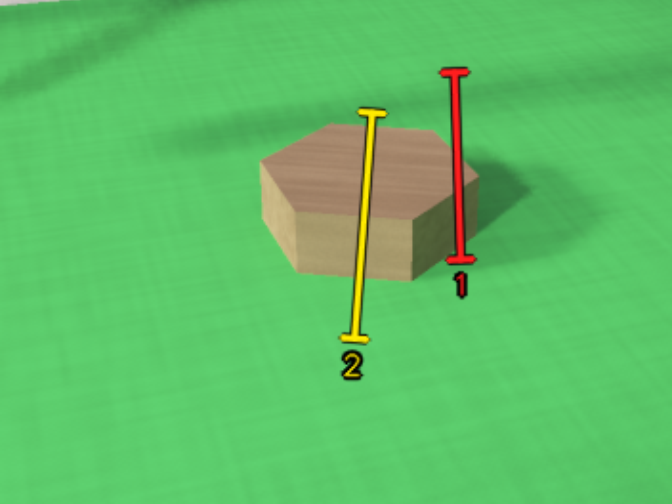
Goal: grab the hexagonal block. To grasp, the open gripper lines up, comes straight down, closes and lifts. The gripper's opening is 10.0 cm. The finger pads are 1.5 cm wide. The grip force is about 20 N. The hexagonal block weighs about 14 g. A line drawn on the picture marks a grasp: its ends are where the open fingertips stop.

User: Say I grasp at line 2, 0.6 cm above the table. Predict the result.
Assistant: It's held firmly, and lifts cleanly.
